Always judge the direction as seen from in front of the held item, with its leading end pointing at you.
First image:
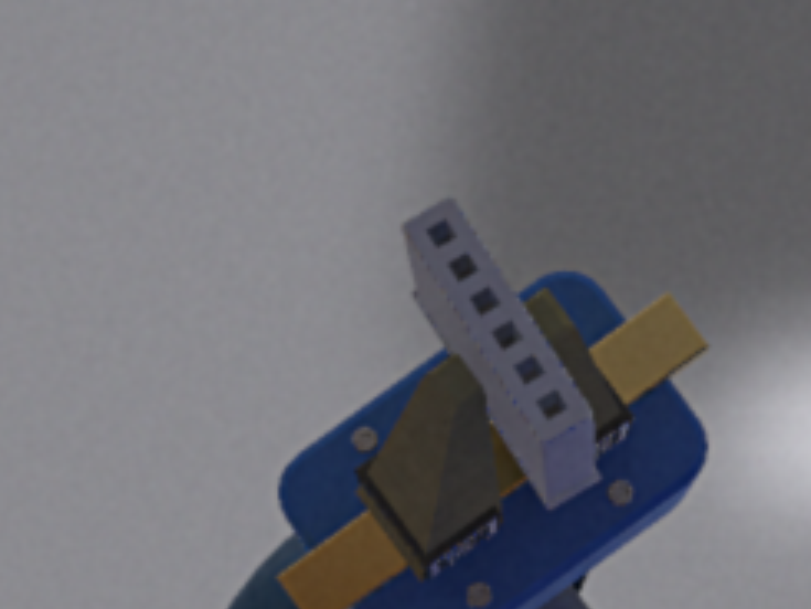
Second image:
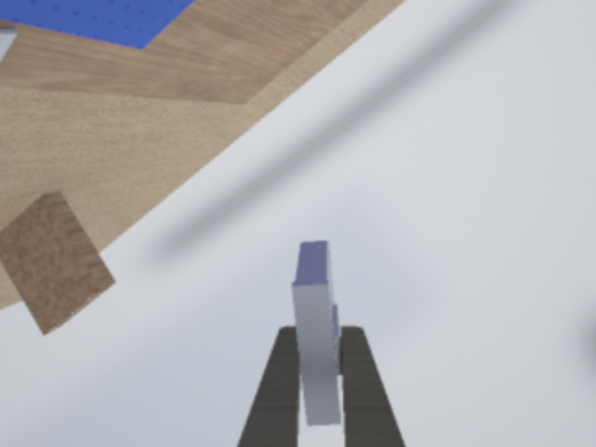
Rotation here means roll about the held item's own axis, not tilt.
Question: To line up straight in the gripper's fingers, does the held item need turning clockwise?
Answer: no

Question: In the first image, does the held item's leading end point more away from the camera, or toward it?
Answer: toward
